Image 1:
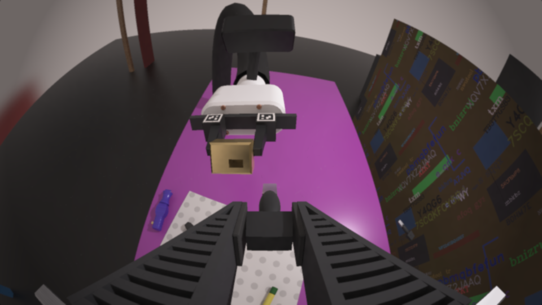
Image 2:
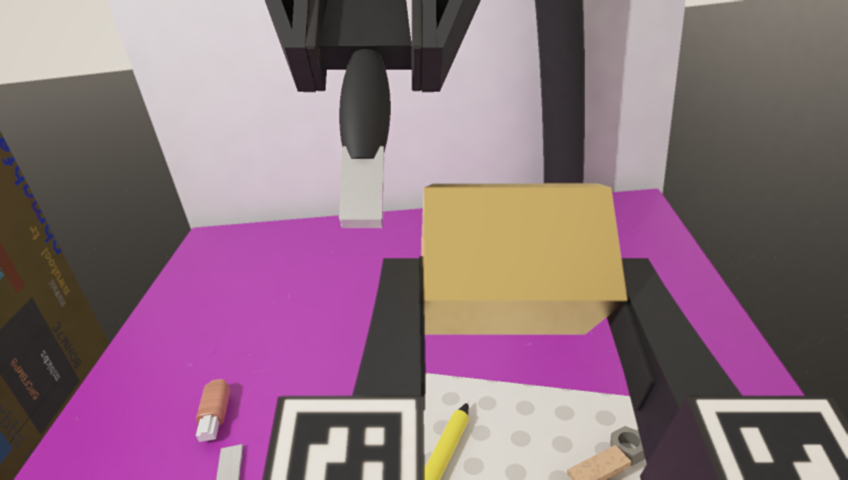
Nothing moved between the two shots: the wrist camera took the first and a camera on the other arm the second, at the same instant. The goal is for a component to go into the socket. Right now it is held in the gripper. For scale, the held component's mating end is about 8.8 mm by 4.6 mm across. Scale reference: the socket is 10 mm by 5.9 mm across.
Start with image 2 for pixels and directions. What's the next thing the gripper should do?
Shift the component 23.4 mm to the right and 14.4 mm nearer to the camera. Then push it straight in.
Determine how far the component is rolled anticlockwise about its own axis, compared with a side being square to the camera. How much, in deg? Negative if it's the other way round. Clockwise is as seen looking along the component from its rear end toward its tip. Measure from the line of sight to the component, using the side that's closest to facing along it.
-5.3
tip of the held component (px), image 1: (269, 186)
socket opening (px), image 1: (235, 163)
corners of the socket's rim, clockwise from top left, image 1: (228, 159), (242, 159), (243, 167), (229, 167)
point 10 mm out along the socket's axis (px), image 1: (233, 167)
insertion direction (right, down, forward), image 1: [0.00, -0.21, 0.98]
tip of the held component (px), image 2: (361, 223)
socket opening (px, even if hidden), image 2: (482, 216)
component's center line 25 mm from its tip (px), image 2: (364, 121)
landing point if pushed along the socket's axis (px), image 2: (360, 246)
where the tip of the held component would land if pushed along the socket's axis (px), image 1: (269, 184)
